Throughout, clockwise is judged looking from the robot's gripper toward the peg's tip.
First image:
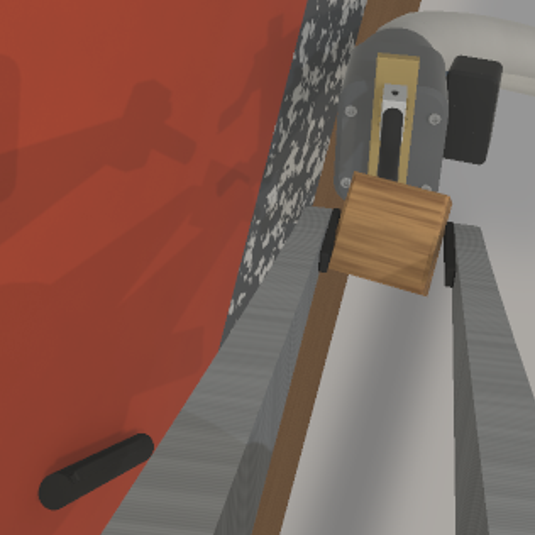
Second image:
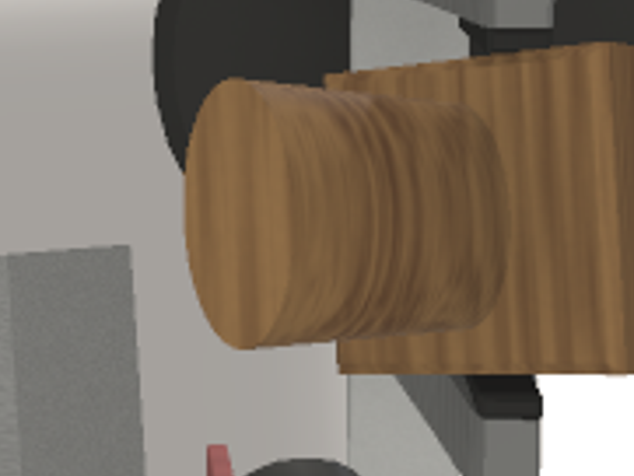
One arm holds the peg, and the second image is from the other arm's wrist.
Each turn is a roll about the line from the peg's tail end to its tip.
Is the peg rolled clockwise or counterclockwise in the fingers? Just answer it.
clockwise
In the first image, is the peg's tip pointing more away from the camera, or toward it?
away
